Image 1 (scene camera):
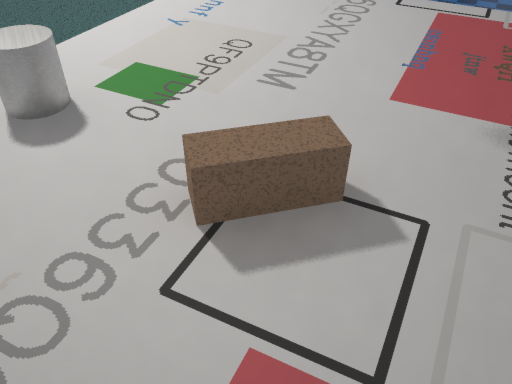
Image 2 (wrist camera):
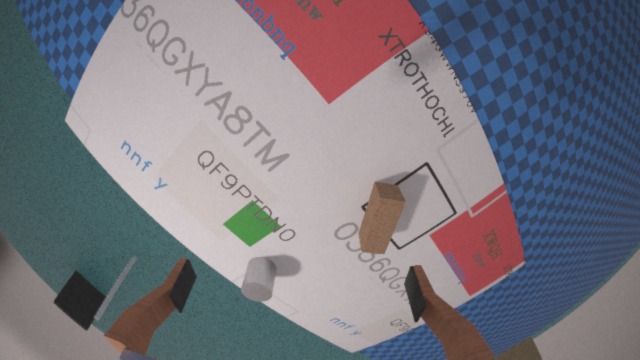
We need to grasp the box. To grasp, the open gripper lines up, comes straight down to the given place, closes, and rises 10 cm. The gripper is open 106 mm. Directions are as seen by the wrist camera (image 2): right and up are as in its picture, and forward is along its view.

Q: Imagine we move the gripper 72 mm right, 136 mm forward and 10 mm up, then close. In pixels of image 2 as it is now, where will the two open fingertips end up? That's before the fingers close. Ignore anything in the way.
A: (328, 215) and (430, 214)

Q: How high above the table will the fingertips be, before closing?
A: 11 mm

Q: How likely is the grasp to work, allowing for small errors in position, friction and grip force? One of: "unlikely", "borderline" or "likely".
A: likely

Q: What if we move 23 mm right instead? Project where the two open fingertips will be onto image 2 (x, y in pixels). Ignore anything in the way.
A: (236, 272) and (448, 270)

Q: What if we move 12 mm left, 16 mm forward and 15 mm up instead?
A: (185, 231) and (376, 238)
